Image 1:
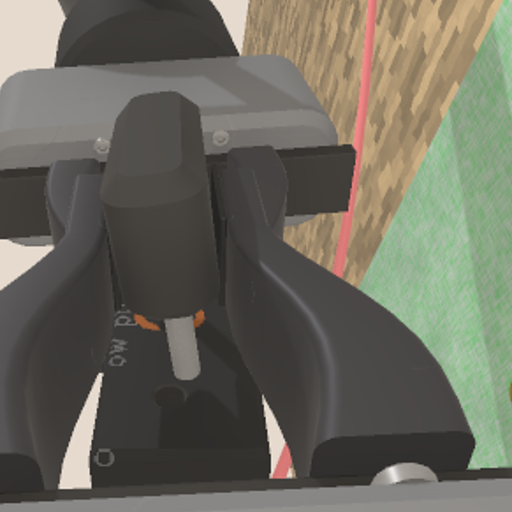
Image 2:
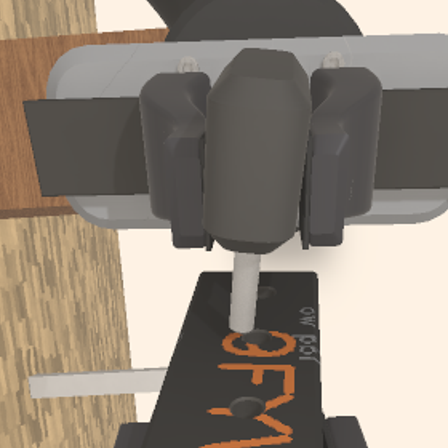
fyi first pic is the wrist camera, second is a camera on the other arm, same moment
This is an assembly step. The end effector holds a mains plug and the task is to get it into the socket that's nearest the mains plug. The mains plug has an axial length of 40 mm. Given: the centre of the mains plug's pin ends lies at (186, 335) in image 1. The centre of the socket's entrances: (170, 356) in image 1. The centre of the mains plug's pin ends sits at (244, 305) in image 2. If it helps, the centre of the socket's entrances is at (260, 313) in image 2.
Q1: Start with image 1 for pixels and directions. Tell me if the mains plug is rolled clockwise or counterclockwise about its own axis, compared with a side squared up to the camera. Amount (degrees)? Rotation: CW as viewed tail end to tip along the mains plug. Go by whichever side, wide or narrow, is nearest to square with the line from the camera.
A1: clockwise, 5°
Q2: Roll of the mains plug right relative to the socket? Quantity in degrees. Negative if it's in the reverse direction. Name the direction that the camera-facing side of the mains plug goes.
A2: 1
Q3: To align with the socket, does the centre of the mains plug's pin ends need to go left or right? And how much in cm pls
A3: left, 0.3 cm
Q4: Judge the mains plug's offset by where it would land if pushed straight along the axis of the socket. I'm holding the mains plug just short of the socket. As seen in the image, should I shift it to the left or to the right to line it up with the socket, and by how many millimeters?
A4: To the left, 3 mm
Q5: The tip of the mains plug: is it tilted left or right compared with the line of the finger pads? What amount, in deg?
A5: right, 6°
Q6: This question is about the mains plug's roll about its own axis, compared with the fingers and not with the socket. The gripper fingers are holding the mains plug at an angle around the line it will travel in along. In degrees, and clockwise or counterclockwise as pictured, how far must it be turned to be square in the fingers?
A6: 2 degrees, counterclockwise
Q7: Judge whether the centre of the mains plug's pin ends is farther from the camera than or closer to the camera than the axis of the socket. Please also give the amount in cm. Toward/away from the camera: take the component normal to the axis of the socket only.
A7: farther, 0.2 cm
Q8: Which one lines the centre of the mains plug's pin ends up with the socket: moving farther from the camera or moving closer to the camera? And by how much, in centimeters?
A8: closer, 0.2 cm
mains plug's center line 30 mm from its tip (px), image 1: (162, 185)
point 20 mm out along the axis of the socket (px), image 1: (167, 260)
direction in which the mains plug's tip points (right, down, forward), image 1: [0.13, 0.88, 0.46]
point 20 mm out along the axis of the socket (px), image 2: (258, 209)
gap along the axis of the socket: 0.3 cm
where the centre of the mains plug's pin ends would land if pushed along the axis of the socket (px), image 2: (245, 318)
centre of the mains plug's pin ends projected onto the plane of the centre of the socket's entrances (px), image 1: (186, 347)
